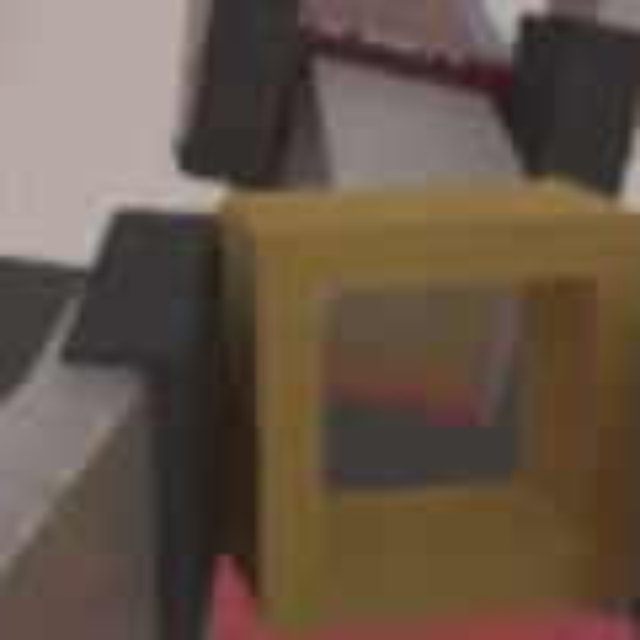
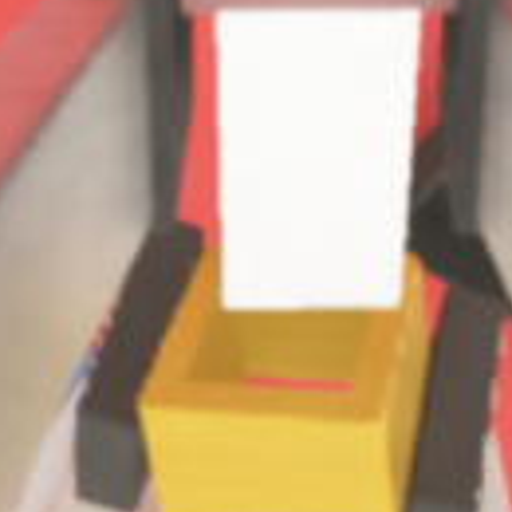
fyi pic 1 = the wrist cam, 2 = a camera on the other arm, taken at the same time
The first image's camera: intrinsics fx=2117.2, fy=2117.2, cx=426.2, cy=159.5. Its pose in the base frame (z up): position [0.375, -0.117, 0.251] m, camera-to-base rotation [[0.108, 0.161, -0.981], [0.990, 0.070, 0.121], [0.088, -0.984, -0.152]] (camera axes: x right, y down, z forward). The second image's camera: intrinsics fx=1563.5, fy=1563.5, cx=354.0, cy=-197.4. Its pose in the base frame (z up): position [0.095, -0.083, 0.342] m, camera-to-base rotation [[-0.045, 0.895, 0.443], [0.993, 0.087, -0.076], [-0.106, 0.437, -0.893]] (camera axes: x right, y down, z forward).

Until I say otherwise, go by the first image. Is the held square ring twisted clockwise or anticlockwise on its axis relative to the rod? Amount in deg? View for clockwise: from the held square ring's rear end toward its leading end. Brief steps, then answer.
Across its leading end, its midline runs from (397, 185) to (400, 542)
Matched to the rod, that would run from (439, 188) to (358, 541)
So it's rolled about 14° anticlockwise
Final answer: Anticlockwise, 14°

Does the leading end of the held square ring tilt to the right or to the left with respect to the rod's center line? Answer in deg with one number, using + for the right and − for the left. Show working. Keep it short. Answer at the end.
Leading end at (399, 366)
10 mm back along its center line: (434, 398)
If it were straight, that would be at (411, 421)
The difference has a component of 28.0 px to the right
At about 14.6 px/mm, that's 28.0 / 14.6 = 1.9 mm
Its rear end leans asin(1.9 / 10) = 11° that way, so its leading end points to the left
Final answer: -11

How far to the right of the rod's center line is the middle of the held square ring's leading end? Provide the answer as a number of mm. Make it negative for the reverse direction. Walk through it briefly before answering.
Leading end at (399, 366), rod at (416, 312)
Gap along the axis ≈ 12.5 mm
Pushed straight on, it lands at (385, 306)
Its miss has a component of 28.2 px to the left
Scale that way ≈ 12.7 px/mm
Offset = 28.2 / 12.7 = 2.2 mm
Final answer: -2.2

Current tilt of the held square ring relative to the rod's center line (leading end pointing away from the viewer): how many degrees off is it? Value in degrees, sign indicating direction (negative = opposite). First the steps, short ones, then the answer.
Leading end at (399, 366)
10 mm back along its center line: (434, 398)
If it were straight, that would be at (411, 421)
The difference has a component of 15.2 px toward the viewer
At about 13.42 px/mm, that's 15.2 / 13.42 = 1.1 mm
Its rear end leans asin(1.1 / 10) = 6° that way, so its leading end points away from the viewer
Final answer: 6

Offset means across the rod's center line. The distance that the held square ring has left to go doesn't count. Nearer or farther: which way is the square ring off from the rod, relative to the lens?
Nearer

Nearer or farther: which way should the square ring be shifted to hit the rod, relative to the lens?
Farther
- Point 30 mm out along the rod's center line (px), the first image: (458, 474)
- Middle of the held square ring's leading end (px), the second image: (285, 326)
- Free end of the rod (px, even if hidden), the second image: (309, 250)
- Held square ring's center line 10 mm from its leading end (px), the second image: (295, 394)
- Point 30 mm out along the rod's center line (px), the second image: (305, 421)
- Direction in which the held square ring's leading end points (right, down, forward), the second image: [-0.10, -0.92, -0.39]
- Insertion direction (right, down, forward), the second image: [0.03, -0.83, -0.55]
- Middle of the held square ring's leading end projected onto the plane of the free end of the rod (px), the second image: (286, 250)

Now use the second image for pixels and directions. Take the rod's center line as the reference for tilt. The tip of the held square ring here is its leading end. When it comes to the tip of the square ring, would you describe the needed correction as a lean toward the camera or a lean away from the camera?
Toward
